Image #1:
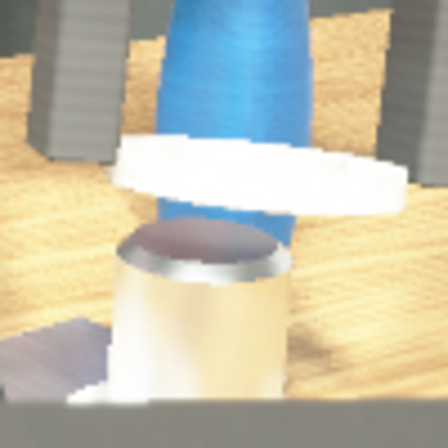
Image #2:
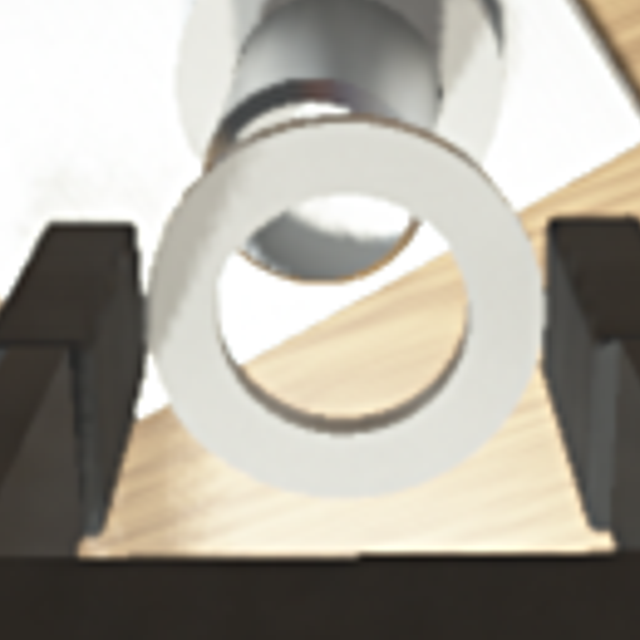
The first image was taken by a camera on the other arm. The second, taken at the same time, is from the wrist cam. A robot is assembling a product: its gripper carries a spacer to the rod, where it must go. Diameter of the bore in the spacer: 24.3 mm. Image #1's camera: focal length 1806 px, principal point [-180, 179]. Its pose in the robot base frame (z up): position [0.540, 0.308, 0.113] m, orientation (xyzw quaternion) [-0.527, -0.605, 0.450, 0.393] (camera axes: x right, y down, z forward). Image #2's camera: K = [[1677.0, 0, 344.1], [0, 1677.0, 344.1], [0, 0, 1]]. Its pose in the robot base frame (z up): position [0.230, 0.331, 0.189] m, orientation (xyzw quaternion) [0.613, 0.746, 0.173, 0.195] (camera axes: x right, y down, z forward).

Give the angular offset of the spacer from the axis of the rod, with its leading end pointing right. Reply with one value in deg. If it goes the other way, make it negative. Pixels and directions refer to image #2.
-3
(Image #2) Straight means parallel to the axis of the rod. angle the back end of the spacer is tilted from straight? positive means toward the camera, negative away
+9°
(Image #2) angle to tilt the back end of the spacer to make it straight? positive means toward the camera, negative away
-9°
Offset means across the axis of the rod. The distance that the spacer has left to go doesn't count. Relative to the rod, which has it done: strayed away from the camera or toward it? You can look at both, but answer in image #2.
away
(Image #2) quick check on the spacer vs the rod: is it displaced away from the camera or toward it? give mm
away from the camera, 6.6 mm
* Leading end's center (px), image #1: [250, 191]
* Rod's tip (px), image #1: [204, 240]
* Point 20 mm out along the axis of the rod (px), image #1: [213, 96]
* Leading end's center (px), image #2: [343, 303]
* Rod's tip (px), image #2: [314, 195]
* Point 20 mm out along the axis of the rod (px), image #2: [293, 287]
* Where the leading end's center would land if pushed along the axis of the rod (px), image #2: [350, 261]
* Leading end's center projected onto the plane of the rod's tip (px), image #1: [245, 257]
